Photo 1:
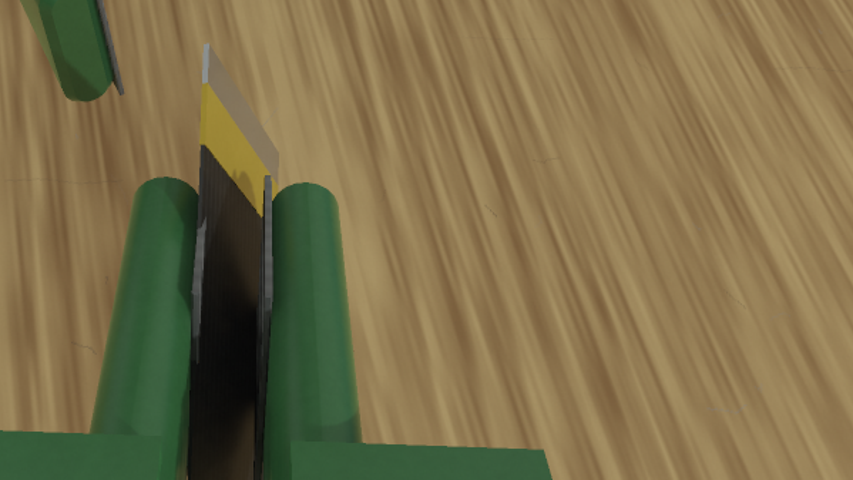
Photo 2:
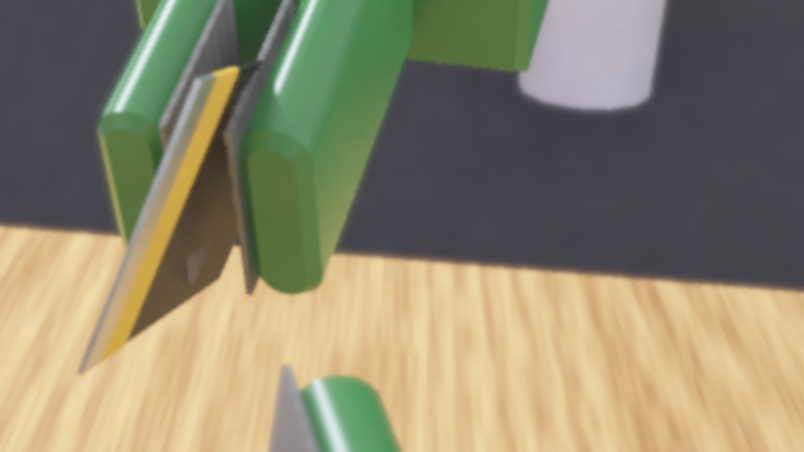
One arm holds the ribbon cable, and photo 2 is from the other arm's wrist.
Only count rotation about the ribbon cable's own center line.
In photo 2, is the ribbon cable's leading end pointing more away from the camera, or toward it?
Toward
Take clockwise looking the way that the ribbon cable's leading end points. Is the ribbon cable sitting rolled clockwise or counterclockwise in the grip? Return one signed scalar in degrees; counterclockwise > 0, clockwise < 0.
17
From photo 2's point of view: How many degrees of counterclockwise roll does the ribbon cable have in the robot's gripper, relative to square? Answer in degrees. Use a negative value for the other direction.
-17
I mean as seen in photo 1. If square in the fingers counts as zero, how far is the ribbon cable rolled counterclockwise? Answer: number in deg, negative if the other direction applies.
17
